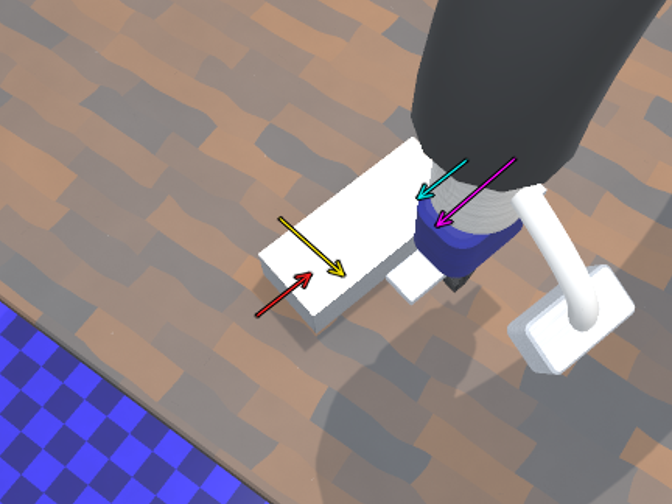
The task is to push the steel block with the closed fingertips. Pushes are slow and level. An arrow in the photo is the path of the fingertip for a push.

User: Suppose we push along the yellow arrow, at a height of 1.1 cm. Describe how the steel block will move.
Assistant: It slides, and turns counterclockwise by about 30° (seen from above).
